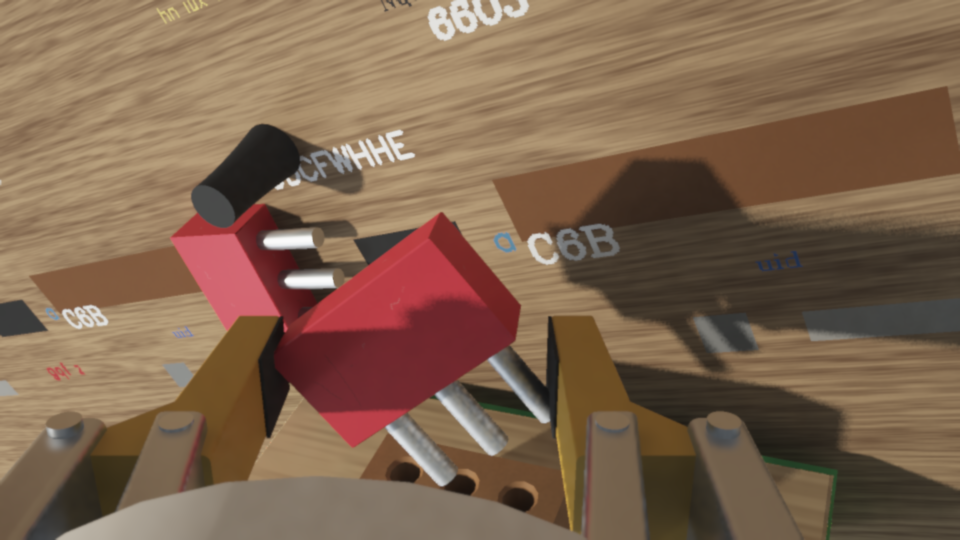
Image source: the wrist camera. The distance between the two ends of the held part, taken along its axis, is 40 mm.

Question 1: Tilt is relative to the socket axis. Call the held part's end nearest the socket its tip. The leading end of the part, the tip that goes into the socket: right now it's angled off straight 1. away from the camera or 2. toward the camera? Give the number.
2
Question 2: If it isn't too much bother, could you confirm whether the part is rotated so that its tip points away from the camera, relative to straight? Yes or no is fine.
No
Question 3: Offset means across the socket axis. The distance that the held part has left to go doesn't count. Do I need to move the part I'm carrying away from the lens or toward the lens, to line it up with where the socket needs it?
I need to move it away from the lens.
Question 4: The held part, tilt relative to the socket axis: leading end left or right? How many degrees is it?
26° right
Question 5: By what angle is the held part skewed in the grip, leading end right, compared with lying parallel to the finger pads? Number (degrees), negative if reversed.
+39
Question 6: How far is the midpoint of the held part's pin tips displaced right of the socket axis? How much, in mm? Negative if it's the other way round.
+8.8
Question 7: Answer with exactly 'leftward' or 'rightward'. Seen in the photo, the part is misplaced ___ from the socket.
rightward
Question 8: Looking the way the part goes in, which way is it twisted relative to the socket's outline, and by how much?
Counterclockwise, 22°
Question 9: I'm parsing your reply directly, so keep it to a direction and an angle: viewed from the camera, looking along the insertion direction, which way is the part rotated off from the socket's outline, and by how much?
counterclockwise 22°
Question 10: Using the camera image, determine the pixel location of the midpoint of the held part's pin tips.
[498, 445]
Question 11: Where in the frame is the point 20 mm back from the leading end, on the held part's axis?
[427, 367]
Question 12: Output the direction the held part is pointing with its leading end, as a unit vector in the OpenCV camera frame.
[0.63, 0.74, 0.24]
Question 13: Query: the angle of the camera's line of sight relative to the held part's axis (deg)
67
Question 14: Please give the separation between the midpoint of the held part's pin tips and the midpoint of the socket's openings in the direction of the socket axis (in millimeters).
10.5
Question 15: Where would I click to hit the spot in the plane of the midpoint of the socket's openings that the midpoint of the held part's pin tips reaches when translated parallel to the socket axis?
[506, 482]
